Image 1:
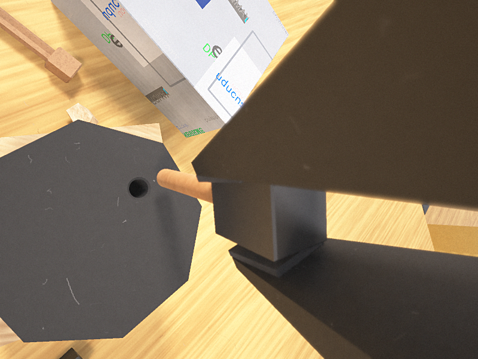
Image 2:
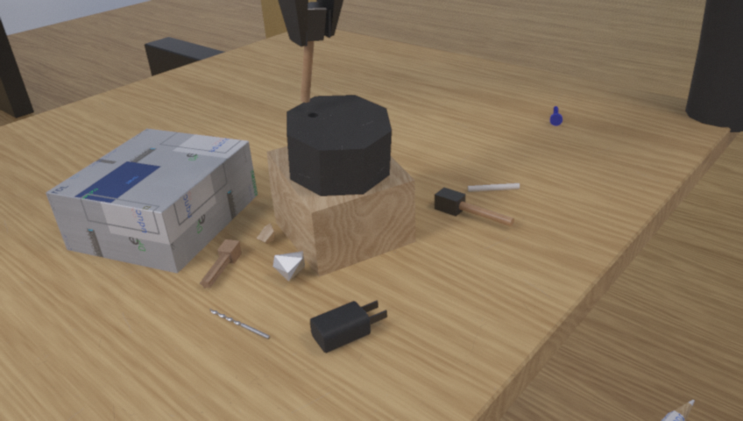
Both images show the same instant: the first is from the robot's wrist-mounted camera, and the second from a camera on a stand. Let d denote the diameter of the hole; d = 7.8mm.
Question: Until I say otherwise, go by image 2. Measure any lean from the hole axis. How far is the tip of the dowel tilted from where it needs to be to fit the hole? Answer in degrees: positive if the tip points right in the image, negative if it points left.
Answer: -6°

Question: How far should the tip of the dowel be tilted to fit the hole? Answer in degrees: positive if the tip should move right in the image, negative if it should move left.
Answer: +6°

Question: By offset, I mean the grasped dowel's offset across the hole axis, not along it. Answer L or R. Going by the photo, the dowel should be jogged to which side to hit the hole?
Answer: R

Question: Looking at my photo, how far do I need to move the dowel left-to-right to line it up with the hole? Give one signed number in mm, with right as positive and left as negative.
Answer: +6 mm

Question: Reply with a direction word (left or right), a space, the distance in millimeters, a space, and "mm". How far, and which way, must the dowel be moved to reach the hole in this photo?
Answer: right 6 mm

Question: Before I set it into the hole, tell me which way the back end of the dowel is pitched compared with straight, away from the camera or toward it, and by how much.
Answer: Away from the camera by 5°

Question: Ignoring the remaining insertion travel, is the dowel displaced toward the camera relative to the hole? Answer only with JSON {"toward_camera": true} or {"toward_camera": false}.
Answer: {"toward_camera": false}

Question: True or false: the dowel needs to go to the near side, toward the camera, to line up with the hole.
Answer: True

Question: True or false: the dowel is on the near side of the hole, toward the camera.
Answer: False
